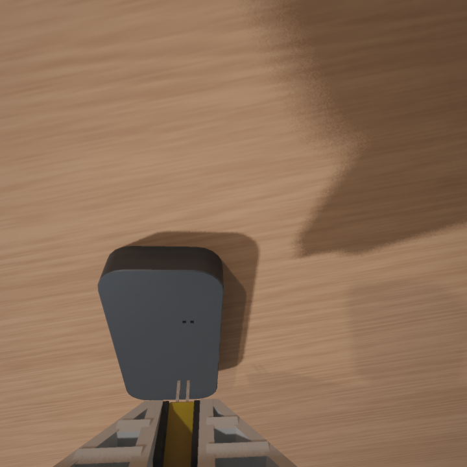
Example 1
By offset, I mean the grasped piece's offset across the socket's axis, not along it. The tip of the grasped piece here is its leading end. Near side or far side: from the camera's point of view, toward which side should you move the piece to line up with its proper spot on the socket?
Far side
